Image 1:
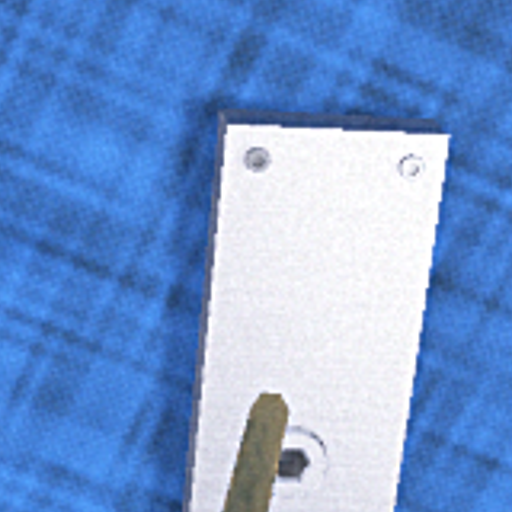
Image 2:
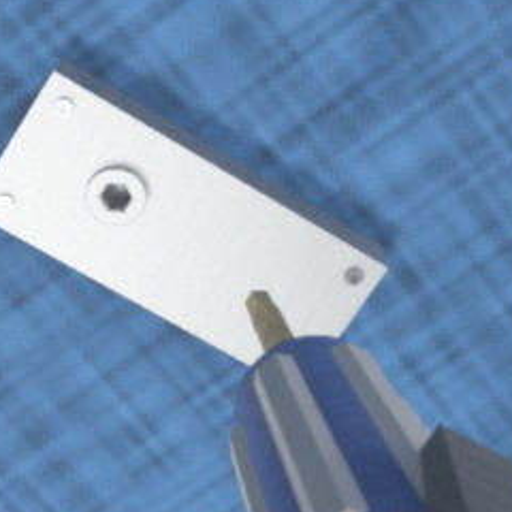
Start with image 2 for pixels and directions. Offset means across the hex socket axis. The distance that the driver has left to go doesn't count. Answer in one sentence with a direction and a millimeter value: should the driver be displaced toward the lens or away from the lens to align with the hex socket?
It should be displaced 1.5 mm toward the lens.

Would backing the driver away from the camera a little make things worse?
Yes

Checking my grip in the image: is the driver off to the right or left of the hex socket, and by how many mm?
Right, 30.6 mm

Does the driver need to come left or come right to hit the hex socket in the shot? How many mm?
Left, 30.6 mm

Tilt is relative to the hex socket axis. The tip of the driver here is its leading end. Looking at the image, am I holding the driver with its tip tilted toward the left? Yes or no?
Yes

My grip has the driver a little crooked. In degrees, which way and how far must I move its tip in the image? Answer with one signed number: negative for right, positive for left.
-5°

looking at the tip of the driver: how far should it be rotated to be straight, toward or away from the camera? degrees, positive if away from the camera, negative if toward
-11°
